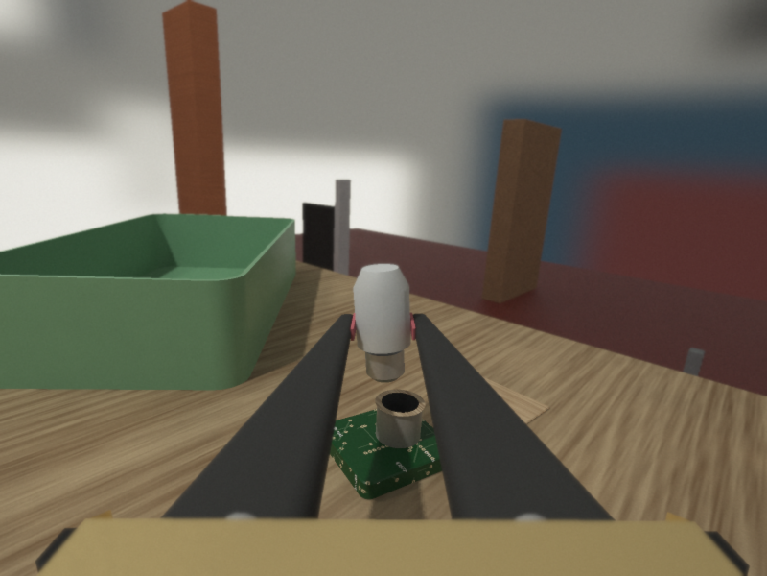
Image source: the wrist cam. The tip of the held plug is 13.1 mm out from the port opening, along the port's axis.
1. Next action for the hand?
Swing the held plug's tail end 6 degrees right, pivoting on its lower end. Shift the held plug 6.3 mm right and 3.8 mm farther from the camera. Then guide it straight in.

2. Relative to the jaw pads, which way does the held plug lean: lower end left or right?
right

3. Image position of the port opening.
[400, 402]

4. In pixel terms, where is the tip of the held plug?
[385, 376]

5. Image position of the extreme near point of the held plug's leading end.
[385, 382]

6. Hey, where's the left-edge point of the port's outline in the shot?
[381, 400]

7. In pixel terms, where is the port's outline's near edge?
[399, 412]

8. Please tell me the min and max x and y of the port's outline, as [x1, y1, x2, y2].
[381, 392, 418, 412]

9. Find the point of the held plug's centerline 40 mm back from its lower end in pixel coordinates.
[380, 276]

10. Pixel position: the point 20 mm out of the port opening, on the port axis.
[403, 356]

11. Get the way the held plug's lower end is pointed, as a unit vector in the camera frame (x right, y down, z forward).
[0.06, 0.96, 0.27]

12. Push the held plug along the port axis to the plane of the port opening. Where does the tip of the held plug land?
[383, 406]

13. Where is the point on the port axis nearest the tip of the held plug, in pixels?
[402, 372]

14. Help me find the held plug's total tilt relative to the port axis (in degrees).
6 degrees
